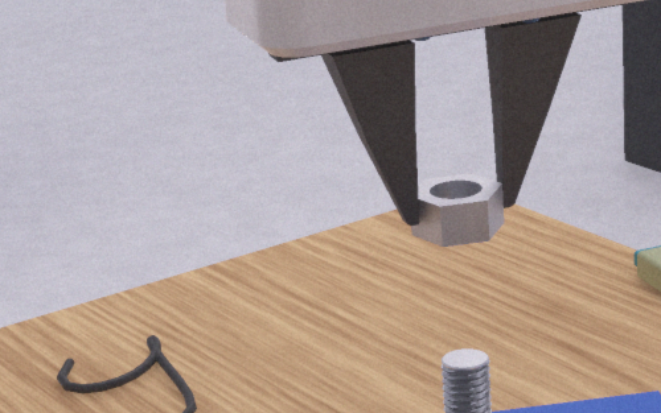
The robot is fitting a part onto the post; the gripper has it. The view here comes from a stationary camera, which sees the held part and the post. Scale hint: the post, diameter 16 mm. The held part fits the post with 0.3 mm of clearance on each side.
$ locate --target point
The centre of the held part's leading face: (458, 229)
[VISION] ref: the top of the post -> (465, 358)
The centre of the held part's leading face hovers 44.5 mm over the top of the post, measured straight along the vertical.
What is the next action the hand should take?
It's lined up and straight, so guide it straight on.
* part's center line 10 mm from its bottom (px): (456, 200)
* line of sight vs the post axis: 66°
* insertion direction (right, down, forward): [0.10, 0.91, 0.41]
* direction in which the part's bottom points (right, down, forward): [0.10, 0.90, 0.43]
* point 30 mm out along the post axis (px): (460, 272)
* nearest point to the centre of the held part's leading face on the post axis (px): (458, 229)
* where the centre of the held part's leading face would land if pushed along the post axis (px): (465, 358)
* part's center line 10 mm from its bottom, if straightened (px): (456, 200)
